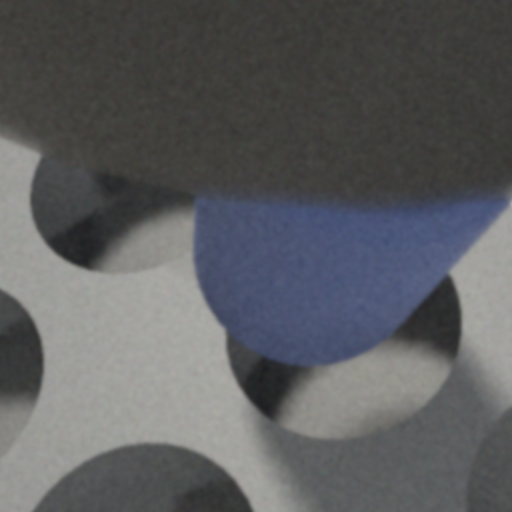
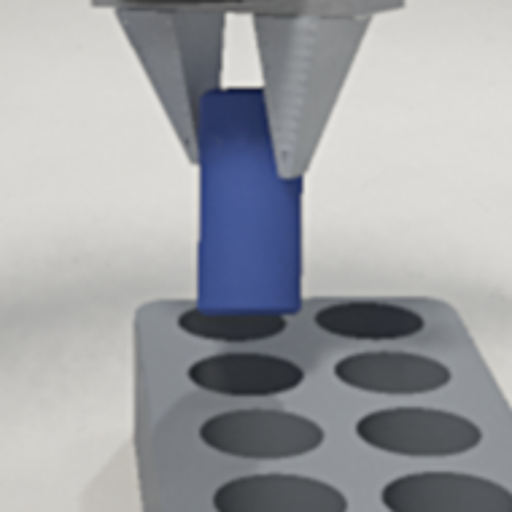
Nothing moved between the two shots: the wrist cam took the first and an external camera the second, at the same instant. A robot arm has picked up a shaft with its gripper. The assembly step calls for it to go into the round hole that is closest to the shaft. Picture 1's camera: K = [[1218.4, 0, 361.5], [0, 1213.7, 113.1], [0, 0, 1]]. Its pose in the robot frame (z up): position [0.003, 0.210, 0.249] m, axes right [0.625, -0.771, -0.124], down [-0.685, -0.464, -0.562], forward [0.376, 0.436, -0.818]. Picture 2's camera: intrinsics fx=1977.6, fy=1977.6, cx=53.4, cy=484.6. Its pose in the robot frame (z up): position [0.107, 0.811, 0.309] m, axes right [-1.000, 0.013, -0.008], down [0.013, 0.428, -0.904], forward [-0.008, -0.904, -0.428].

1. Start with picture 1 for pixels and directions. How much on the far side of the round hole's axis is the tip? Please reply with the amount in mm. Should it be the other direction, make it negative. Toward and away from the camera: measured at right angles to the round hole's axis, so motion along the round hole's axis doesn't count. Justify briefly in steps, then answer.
Picture 1: tip at (309, 252), round hole at (342, 323)
Picture 2: tip at (248, 315), round hole at (245, 374)
Let g be the gap along the axis, d the offset away from picture 1's camera, and s the offset to the right in picture 1
s ≈ -1.3 mm
In picture 1 it looks 10.1 mm out along the axis: 0.44 g + 0.9 d + 0.01 s = 10.1
In picture 2 it looks 16.9 mm out along the axis: 0.93 g - 0.34 d + 0.17 s = 16.9
Solving: g = 19.1 mm, d = 1.9 mm
Answer: +1.9
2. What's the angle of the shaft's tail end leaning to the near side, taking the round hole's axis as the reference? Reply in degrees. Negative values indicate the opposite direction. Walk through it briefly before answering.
Tip at (309, 252)
20 mm back along its center line: (326, 210)
If it were straight, that would be at (281, 173)
The difference has a component of 43.9 px to the near side
At about 7.24 px/mm, that's 43.9 / 7.24 = 6.1 mm
Its tail end leans asin(6.1 / 20) = 18° that way, so its tip points to the far side
Answer: +18
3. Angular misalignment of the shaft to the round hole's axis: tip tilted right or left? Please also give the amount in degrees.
Left, 10°
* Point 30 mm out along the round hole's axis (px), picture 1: (309, 220)
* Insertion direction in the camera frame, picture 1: [0.12, 0.56, 0.82]
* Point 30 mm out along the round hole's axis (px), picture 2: (249, 276)
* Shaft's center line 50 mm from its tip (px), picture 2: (251, 139)
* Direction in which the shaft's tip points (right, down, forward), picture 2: [-0.01, 1.00, 0.08]
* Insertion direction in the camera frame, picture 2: [0.01, 0.90, 0.43]
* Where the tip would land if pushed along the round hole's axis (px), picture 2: (246, 377)
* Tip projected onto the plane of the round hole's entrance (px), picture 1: (330, 314)
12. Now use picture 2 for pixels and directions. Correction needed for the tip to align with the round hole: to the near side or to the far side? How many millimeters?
Far side, 2.3 mm
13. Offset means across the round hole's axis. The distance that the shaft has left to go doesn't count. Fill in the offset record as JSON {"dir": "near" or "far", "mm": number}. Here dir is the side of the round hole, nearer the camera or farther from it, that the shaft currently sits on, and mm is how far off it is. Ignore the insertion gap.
{"dir": "near", "mm": 2.3}
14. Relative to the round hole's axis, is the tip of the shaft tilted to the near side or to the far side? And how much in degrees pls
Near side, 21°
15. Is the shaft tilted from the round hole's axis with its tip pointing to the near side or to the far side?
Near side
